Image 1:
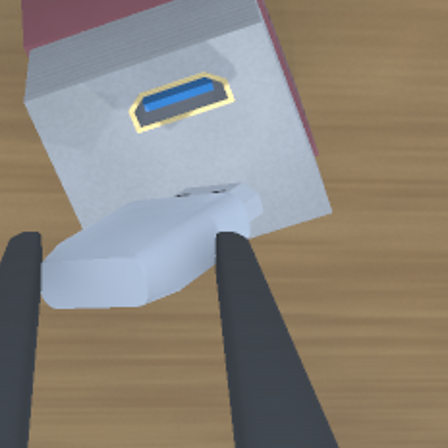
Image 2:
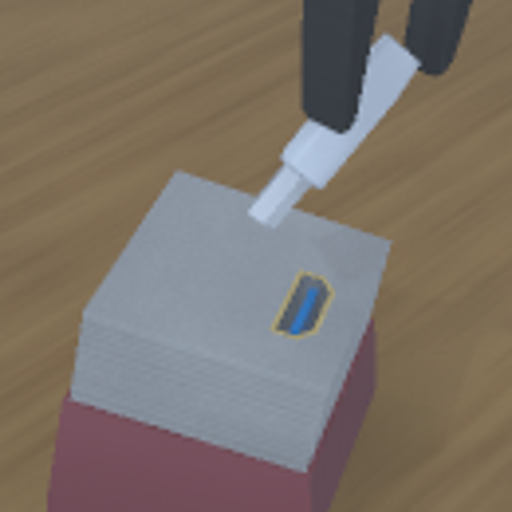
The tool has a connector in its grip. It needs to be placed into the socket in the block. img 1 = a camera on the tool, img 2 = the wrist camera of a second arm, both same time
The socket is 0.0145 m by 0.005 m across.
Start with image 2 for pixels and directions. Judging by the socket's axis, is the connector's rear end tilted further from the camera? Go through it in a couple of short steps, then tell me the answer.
If it were straight, the connector would be seen about 53° from end-on
It's seen about 82° from end-on
Its rear end leans 82 - 53 = 29° further from the camera, so its tip points nearer to the camera
Final answer: yes

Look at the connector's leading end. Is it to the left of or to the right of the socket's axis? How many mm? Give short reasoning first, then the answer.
Tip at [262, 216], socket at [305, 306]
Gap along the axis ≈ 15.2 mm
Pushed straight in, it lands at [244, 294]
Its miss has a component of 61.8 px to the left
Scale that way ≈ 6.73 px/mm
Offset = 61.8 / 6.73 = 9.2 mm
Final answer: 9.2 mm left

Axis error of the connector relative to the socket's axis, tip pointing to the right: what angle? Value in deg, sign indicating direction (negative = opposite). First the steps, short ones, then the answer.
Tip at [262, 216]
30 mm back along its center line: [394, 58]
If it were straight, that would be at [302, 43]
The difference has a component of 93.8 px to the right
At about 7.25 px/mm, that's 93.8 / 7.25 = 12.9 mm
Its rear end leans asin(12.9 / 30) = 25° that way, so its tip points to the left
Final answer: -25

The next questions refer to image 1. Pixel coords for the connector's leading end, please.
[218, 199]

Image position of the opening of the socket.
[179, 100]

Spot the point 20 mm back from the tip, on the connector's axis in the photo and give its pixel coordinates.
[143, 249]

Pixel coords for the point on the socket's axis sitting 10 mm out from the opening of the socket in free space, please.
[183, 134]

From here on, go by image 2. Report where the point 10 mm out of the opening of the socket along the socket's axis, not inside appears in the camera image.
[318, 255]

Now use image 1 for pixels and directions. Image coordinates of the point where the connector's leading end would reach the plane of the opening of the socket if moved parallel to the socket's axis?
[209, 143]

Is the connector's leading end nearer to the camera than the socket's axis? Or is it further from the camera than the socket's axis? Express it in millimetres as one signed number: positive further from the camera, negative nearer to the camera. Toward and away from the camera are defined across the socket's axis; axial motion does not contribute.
+8.5

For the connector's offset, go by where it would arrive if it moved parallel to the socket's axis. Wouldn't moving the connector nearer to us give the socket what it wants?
Yes
